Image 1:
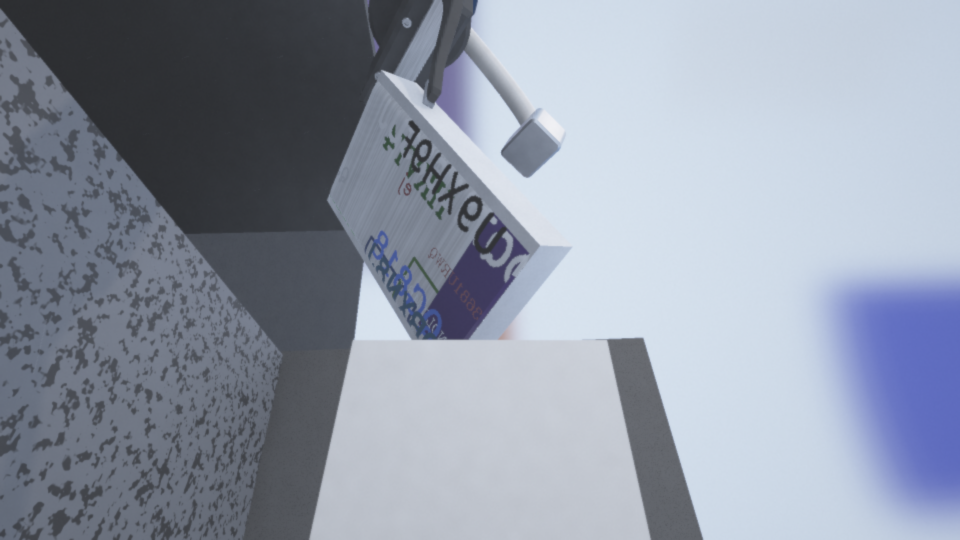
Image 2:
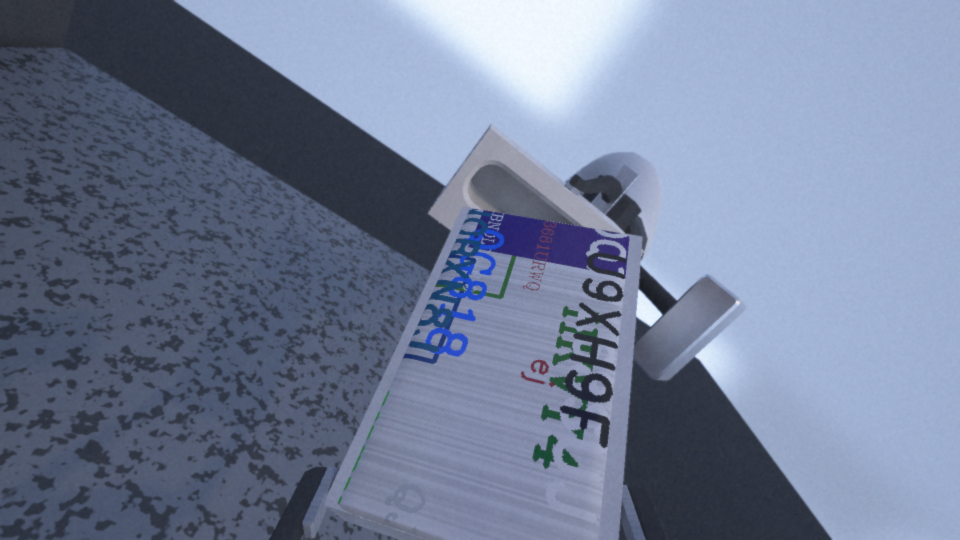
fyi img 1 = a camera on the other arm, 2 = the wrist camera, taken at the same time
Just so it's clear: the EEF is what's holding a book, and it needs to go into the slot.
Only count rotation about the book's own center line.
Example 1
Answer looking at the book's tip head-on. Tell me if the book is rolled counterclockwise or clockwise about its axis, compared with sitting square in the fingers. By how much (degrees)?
clockwise, 4°

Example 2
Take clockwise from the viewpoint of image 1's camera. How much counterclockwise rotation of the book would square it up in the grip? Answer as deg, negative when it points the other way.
4

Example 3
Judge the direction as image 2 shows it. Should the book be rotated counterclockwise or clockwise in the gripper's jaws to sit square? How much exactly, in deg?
clockwise, 4°

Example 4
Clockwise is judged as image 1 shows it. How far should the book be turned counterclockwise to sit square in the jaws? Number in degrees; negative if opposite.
4
